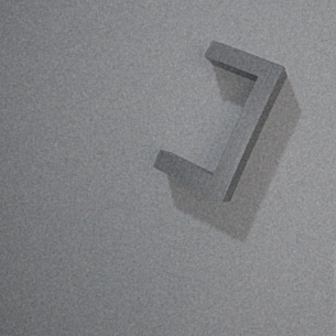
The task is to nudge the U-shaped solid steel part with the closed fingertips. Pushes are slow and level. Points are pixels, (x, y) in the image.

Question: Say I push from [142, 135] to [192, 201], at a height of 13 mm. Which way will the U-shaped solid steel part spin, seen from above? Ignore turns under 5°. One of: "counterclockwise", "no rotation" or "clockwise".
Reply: counterclockwise
